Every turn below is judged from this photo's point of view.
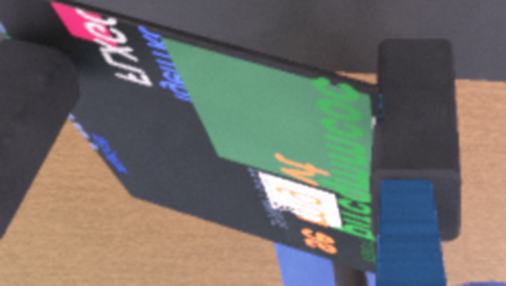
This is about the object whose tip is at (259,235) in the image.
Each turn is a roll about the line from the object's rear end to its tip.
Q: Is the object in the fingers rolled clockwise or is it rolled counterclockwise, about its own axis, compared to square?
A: Clockwise
